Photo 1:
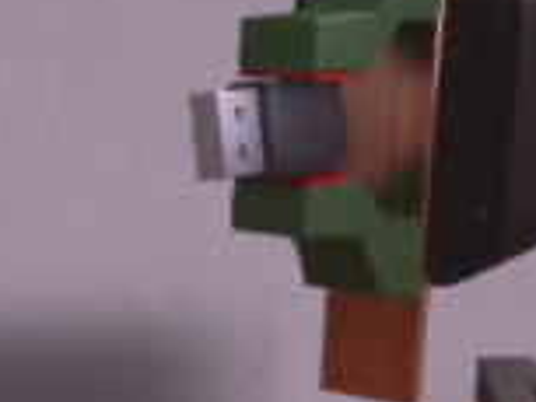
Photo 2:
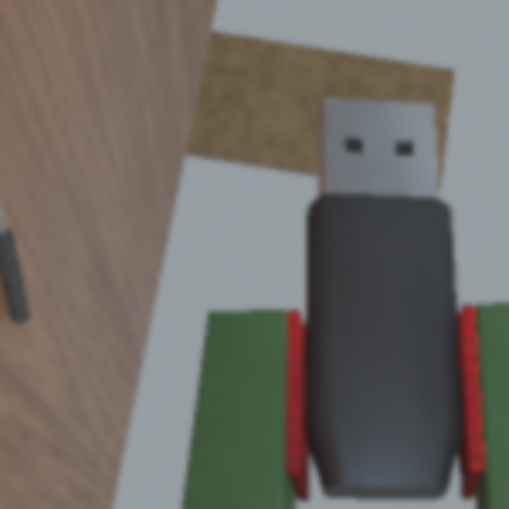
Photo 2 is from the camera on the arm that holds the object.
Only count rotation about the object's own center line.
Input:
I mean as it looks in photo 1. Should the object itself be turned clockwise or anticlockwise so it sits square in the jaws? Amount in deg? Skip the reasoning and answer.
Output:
Clockwise, 10°
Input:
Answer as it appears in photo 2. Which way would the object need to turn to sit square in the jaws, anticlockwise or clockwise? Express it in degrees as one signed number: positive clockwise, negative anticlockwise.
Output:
-10
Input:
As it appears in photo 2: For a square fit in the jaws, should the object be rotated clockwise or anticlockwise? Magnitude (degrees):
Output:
Anticlockwise, 10°
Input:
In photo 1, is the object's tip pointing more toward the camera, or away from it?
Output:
Toward
